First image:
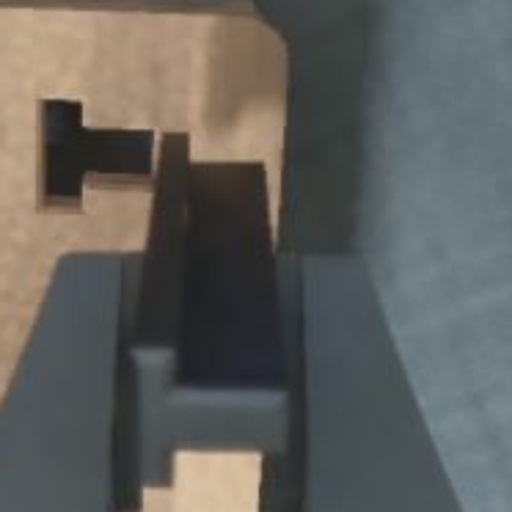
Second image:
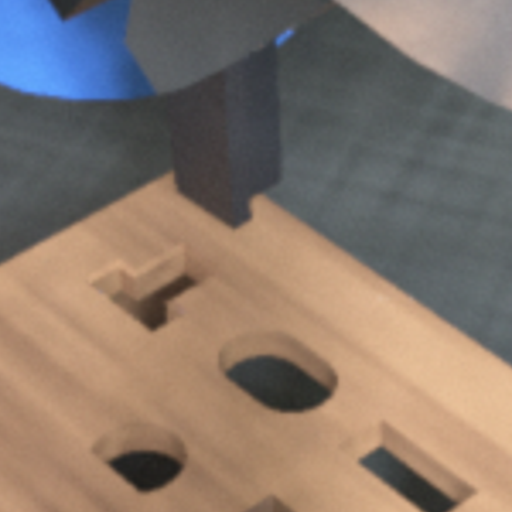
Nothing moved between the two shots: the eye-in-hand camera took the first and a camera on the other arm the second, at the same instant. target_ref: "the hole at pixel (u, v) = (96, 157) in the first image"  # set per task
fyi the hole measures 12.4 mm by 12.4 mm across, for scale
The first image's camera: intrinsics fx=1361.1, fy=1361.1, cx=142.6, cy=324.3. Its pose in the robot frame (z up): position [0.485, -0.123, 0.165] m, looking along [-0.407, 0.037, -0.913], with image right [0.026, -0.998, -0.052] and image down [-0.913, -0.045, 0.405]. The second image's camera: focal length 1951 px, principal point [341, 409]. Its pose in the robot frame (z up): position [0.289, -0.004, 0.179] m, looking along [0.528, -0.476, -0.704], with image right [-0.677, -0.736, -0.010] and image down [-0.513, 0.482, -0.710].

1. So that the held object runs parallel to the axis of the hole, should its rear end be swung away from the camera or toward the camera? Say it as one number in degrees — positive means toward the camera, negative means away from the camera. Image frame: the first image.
0
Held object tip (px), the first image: [212, 180]
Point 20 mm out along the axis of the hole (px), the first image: [79, 217]
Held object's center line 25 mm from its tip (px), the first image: [211, 267]
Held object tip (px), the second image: [237, 196]
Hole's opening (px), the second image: [160, 280]
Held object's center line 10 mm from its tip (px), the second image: [233, 131]
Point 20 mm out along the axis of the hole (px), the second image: [147, 151]
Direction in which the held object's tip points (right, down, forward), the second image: [0.01, 0.71, 0.70]
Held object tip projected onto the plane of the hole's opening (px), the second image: [239, 235]
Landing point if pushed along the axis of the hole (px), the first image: [213, 163]
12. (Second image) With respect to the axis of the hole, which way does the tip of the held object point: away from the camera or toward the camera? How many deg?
0°
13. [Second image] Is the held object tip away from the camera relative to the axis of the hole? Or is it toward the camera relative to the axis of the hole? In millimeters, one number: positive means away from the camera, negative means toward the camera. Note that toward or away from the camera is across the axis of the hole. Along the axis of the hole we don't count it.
8
